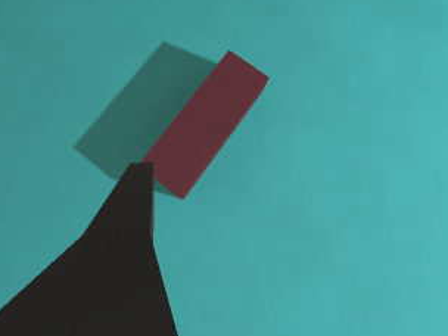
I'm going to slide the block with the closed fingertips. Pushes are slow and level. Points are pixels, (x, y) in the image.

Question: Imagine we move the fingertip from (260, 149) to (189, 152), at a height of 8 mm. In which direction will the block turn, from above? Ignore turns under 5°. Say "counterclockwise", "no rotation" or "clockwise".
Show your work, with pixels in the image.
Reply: In the image, it goes mostly left.
The center of mass is at (206, 125).
The push's line passes below the center of mass.
Pushing left, below the center of mass, turns it clockwise.
Answer: clockwise
